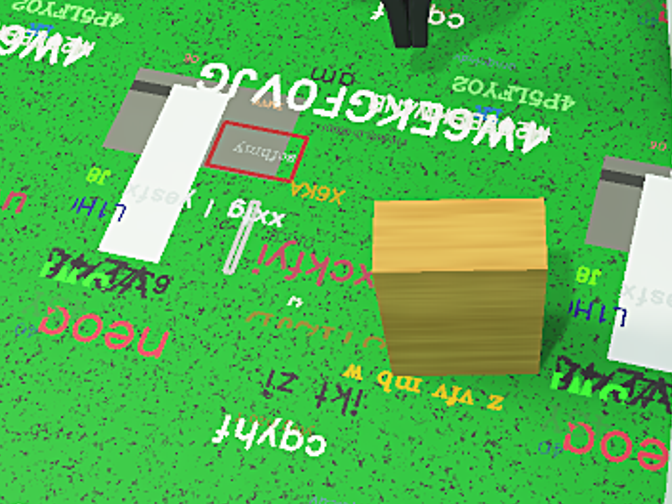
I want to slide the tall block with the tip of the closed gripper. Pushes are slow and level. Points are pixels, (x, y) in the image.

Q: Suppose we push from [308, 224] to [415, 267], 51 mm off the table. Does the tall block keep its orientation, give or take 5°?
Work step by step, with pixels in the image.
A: In the image, it goes mostly right.
The center of mass is at [462, 294]. Projected to the push's height, it's at [462, 285].
The push's line passes through the center of mass.
Pushing right, through the center of mass, slides it with almost no turn.
Answer: Yes
